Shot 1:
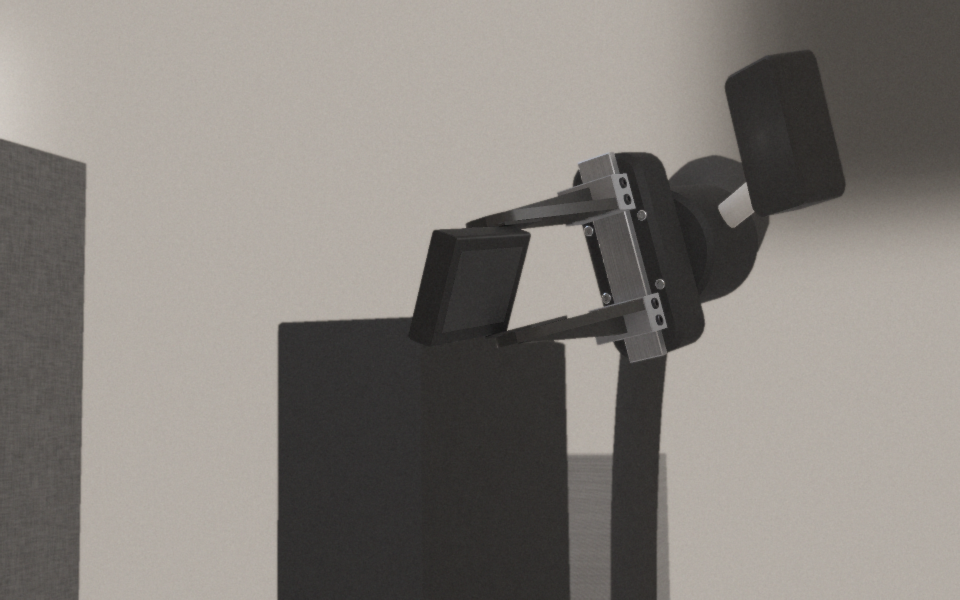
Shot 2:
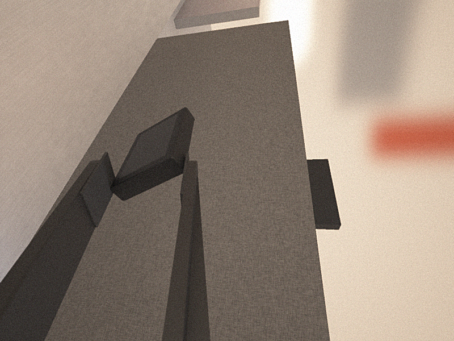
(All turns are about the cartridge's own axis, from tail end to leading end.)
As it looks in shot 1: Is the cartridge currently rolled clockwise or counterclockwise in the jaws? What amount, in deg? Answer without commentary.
Clockwise, 31.8 deg
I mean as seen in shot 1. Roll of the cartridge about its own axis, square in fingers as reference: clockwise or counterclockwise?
Clockwise
